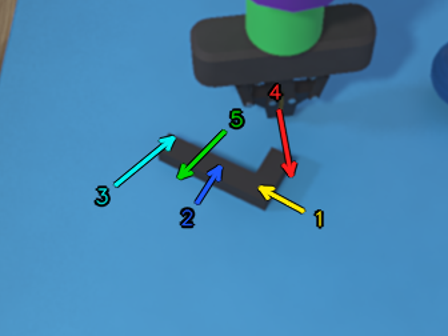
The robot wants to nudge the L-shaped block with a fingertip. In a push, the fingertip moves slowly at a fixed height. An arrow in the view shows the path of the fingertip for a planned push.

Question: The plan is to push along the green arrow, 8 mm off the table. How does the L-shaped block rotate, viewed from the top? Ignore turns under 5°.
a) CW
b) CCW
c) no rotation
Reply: b
